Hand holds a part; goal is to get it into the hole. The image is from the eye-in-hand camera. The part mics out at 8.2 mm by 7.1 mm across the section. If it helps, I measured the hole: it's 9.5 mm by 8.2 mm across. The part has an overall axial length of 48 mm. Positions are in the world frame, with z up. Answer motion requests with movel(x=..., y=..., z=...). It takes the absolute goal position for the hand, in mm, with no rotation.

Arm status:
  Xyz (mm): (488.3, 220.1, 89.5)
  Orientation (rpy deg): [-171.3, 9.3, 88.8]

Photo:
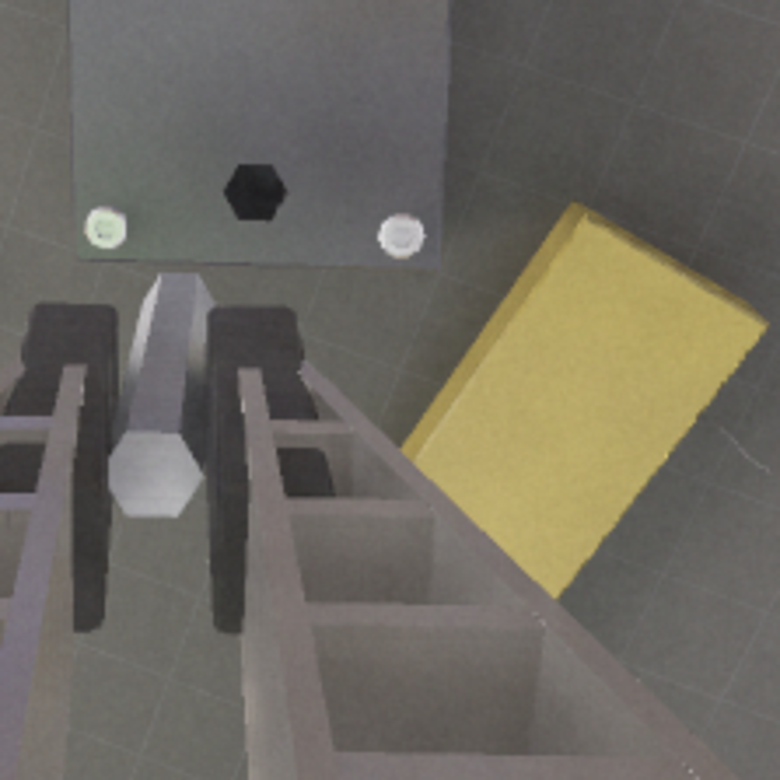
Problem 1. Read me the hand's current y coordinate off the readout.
220.1 mm

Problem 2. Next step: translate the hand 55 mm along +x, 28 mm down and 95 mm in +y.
movel(x=543.3, y=315.1, z=61.5)
